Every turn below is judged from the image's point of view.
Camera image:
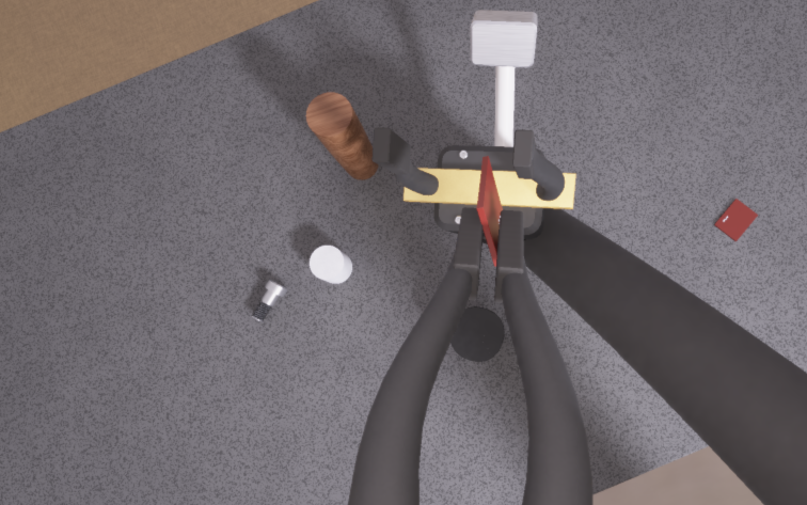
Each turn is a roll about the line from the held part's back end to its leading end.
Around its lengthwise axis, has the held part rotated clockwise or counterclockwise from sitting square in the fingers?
counterclockwise

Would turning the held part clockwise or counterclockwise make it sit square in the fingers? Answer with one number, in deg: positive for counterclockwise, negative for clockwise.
-16.9
